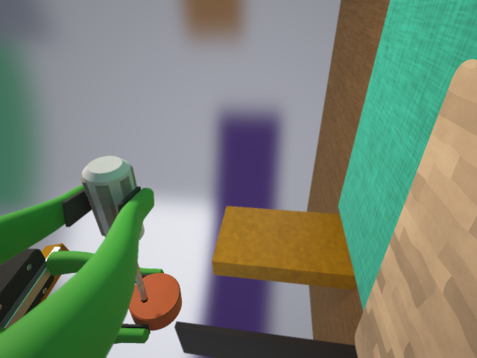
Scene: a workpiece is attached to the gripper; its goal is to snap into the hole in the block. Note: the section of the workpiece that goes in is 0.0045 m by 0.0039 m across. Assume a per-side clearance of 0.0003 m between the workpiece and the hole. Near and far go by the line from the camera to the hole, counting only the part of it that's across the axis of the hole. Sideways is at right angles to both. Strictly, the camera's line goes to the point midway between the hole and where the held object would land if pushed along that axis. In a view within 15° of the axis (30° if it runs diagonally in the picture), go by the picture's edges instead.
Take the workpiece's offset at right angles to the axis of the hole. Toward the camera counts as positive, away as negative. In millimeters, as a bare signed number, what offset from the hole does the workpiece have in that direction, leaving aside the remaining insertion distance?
5.2
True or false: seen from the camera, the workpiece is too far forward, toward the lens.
True
